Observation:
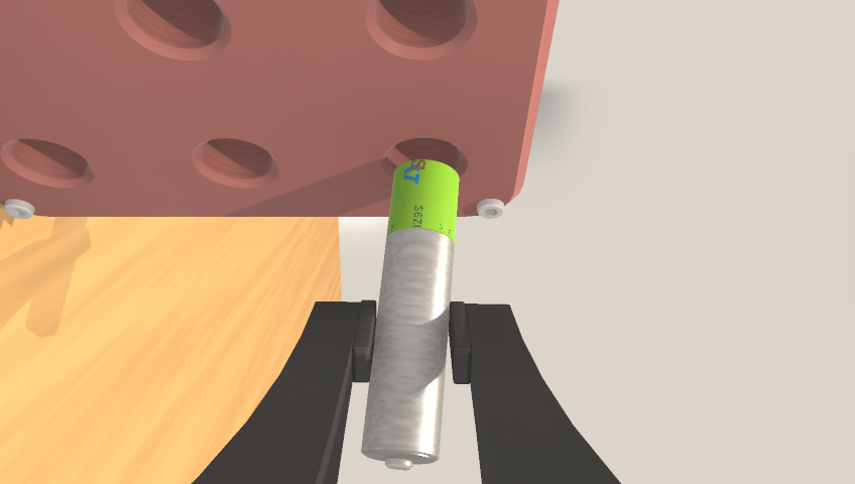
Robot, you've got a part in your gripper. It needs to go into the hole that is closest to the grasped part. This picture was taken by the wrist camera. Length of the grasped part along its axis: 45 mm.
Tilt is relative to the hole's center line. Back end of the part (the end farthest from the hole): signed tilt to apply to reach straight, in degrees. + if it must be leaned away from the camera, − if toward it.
-3°
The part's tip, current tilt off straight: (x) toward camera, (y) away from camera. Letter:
x
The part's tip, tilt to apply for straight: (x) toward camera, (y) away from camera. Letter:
y
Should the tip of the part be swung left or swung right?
It should be swung left.
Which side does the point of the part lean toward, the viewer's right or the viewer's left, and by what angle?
The viewer's right, 4°
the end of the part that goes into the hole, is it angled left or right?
right
